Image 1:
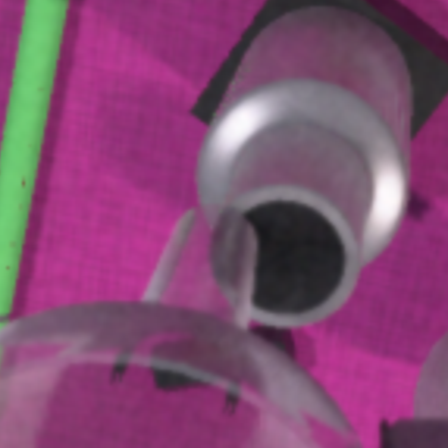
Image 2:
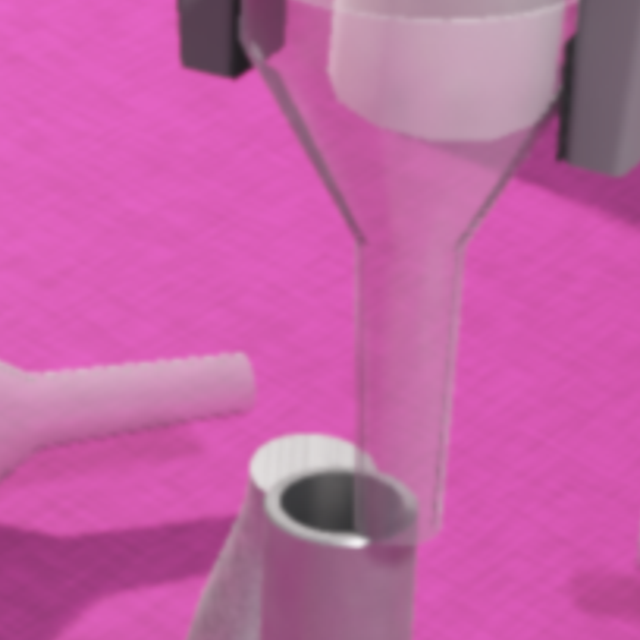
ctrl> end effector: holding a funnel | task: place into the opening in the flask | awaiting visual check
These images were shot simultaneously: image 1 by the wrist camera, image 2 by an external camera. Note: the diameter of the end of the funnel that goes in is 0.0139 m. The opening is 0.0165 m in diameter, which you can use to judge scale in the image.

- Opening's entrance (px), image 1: [284, 258]
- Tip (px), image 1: [214, 243]
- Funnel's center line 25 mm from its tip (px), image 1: [192, 324]
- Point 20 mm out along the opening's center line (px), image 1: [270, 317]
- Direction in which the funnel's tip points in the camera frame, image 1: [-0.02, -0.46, 0.89]
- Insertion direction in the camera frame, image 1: [0.01, -0.43, 0.90]
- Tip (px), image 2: [397, 525]
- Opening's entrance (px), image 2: [341, 502]
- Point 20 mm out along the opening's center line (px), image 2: [348, 366]
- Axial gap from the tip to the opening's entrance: 0 mm
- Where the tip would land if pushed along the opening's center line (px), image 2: [396, 528]
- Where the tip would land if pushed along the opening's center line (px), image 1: [214, 242]
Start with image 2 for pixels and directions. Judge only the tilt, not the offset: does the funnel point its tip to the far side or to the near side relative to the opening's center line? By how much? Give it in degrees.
3° to the near side
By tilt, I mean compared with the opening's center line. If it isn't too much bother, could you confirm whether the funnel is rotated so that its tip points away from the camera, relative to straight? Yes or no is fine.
No
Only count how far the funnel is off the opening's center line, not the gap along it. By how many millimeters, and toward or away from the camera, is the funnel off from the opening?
6 mm toward the camera.
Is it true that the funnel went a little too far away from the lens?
No
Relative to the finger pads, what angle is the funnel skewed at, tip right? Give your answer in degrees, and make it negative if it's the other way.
1
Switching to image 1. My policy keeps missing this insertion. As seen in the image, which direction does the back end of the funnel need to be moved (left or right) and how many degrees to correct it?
Left, 2 degrees
